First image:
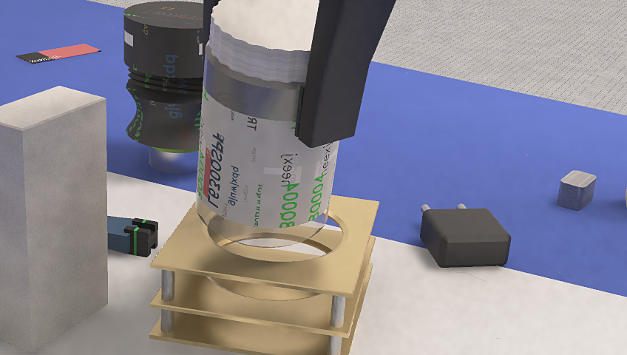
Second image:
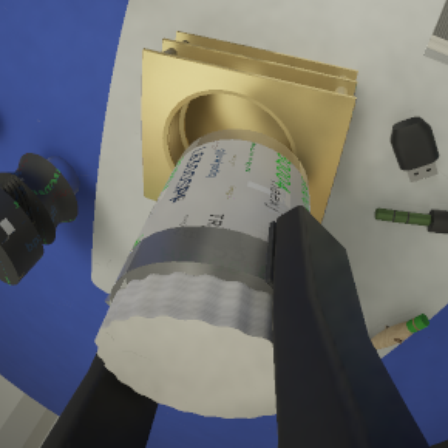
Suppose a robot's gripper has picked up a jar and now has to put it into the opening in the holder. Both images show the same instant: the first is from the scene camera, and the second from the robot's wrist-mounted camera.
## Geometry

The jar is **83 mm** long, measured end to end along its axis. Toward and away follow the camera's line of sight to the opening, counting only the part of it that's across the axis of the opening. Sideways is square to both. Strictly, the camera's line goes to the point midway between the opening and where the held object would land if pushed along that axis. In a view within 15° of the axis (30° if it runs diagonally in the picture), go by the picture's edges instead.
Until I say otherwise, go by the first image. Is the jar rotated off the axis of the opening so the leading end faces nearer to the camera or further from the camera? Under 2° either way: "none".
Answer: Further

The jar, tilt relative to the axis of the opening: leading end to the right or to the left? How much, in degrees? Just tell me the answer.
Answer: Left, 2°

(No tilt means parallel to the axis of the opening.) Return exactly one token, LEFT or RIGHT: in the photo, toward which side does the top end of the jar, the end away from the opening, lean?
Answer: RIGHT

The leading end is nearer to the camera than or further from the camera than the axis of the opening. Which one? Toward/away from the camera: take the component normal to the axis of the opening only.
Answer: Nearer

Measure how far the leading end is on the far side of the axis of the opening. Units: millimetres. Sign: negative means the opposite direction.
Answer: -9.3
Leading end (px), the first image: (261, 210)
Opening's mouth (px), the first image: (275, 227)
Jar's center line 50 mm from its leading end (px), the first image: (273, 100)
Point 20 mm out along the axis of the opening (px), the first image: (278, 183)
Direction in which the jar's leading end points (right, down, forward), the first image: [-0.12, 0.83, 0.54]
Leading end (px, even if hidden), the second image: (241, 187)
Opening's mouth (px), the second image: (226, 157)
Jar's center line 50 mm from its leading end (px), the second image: (221, 280)
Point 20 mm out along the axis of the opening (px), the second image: (209, 184)
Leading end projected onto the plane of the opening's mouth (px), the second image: (249, 171)
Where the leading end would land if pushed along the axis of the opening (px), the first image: (260, 236)

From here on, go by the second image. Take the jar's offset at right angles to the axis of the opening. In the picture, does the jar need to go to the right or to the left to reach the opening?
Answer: It needs to go to the left.

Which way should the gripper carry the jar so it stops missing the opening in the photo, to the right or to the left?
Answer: It should carry it to the left.
